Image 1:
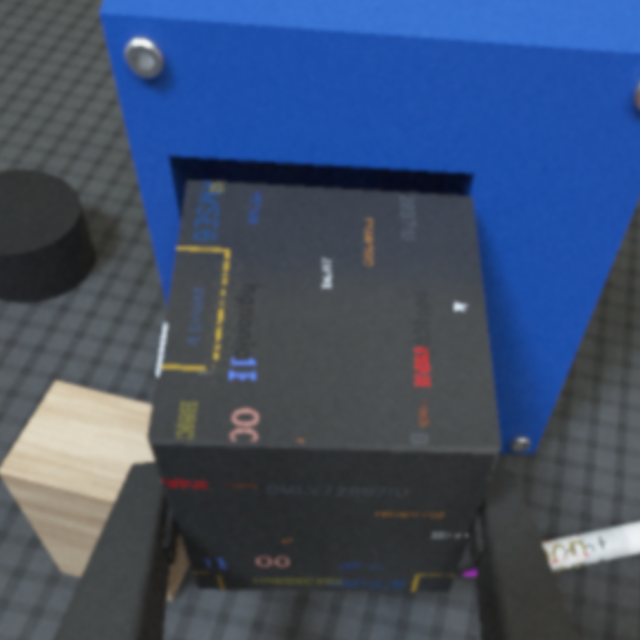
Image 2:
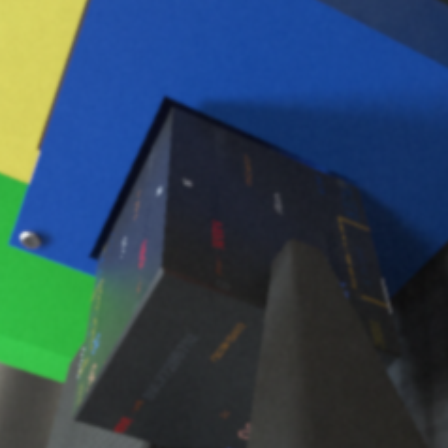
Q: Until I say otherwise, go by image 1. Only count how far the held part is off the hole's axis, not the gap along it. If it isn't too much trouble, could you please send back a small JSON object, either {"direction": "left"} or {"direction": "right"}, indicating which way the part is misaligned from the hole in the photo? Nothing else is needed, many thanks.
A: {"direction": "right"}
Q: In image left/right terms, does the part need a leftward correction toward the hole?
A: Yes
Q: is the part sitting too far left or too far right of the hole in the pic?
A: too far right
